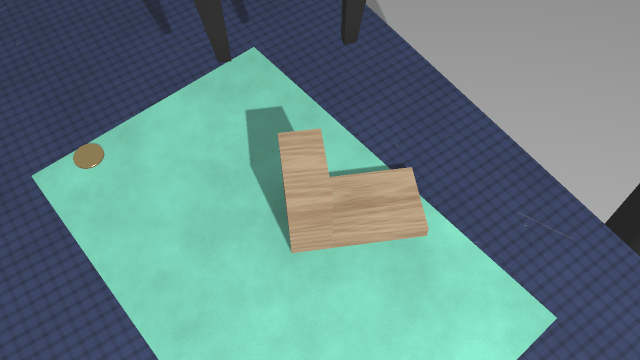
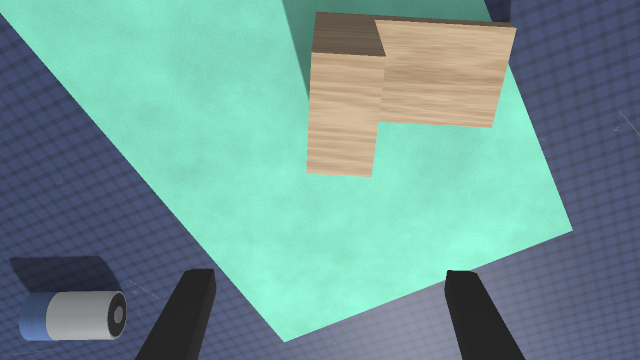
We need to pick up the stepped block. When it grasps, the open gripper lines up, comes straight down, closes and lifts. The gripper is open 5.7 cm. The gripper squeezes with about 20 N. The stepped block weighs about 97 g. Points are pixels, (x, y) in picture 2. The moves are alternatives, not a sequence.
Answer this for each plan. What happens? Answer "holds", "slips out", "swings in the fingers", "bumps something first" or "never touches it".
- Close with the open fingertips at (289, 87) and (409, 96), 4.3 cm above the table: holds
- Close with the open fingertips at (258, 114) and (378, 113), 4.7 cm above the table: holds
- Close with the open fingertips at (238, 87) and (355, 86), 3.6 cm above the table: bumps something first
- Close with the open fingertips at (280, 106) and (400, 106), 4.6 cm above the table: holds
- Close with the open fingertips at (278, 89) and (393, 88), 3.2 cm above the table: holds
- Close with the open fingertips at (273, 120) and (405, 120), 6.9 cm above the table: holds
